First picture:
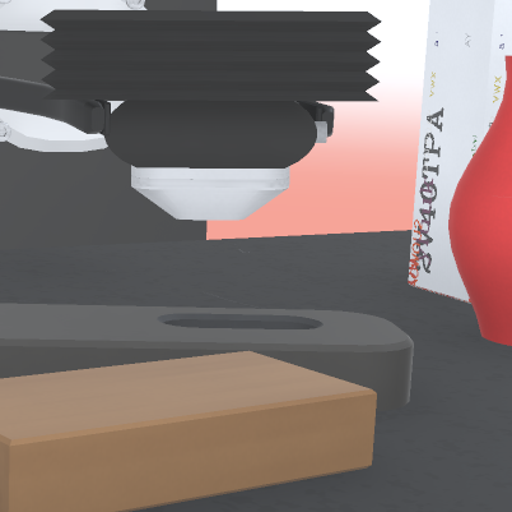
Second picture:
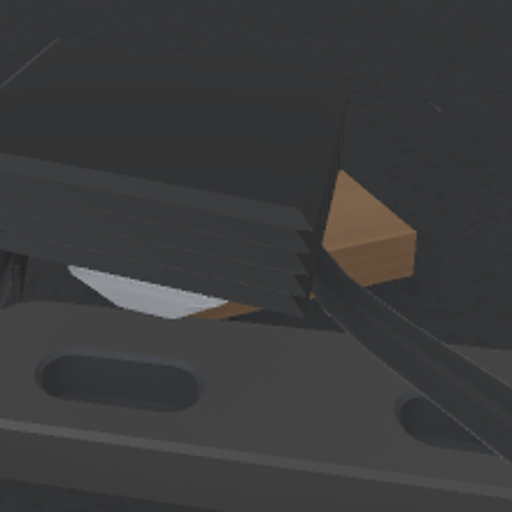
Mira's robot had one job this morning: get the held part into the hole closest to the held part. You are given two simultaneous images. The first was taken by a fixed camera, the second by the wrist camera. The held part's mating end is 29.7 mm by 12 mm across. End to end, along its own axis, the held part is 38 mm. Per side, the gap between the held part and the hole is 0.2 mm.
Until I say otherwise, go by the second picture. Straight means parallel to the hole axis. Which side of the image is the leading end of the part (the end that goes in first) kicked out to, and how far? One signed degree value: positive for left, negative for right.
2°
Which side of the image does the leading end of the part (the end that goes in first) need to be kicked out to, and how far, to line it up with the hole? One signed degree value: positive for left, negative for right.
-2°
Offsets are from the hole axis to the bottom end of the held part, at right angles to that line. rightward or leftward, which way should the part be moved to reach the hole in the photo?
leftward
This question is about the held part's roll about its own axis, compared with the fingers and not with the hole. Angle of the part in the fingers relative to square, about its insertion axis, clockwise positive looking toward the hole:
+20°
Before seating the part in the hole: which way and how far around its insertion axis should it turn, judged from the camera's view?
counterclockwise 8°
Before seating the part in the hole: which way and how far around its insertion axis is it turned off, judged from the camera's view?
clockwise 8°
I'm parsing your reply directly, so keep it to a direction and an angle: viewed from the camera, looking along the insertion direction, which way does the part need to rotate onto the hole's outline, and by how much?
counterclockwise 8°
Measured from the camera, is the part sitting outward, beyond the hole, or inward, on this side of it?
Inward
